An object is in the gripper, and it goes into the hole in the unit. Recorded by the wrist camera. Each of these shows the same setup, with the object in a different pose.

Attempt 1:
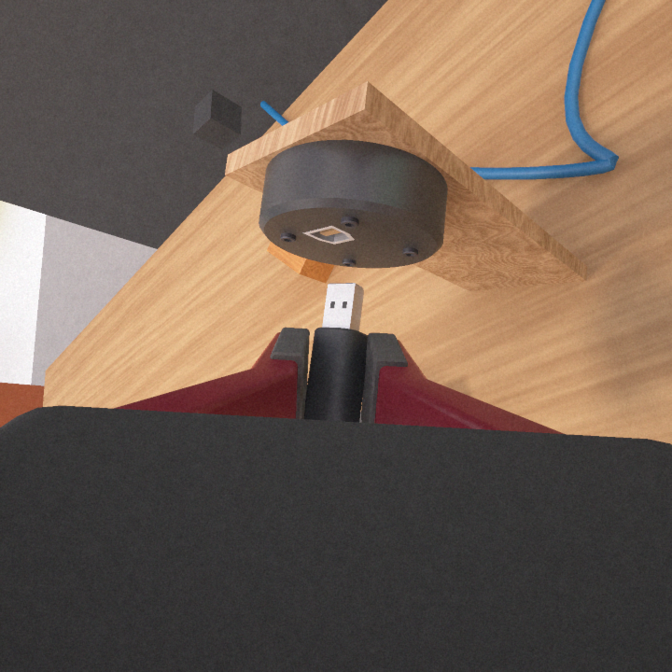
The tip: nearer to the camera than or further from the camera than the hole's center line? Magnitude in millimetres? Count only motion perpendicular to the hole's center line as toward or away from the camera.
Further, 5.4 mm
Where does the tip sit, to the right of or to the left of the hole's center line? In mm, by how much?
Right, 5.8 mm
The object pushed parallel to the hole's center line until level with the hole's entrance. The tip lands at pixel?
(352, 245)
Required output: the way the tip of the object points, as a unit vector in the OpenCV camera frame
[0.13, -0.98, 0.15]
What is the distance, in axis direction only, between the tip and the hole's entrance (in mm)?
11.2 mm

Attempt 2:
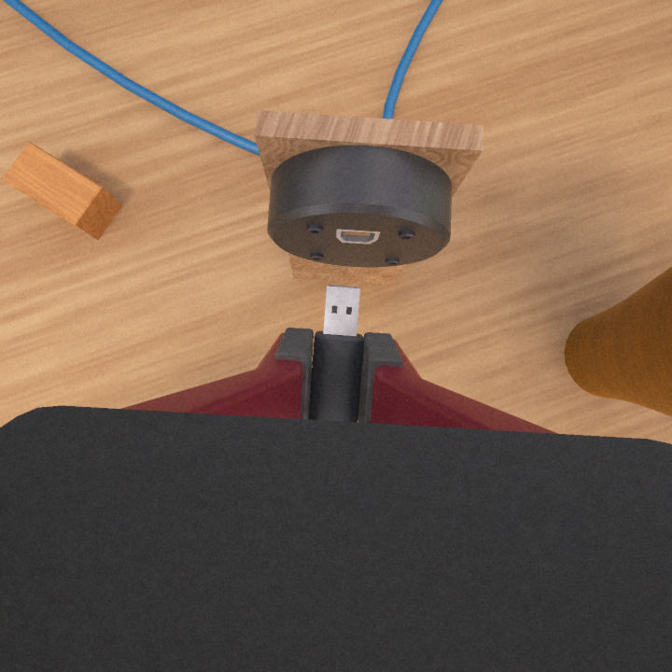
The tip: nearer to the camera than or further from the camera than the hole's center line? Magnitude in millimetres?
Nearer, 0.1 mm
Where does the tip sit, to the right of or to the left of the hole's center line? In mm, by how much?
Left, 2.8 mm
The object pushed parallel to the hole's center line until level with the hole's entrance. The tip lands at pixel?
(346, 236)
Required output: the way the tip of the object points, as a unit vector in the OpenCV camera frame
[0.08, -0.99, -0.12]
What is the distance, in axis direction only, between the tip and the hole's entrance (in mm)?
12.7 mm
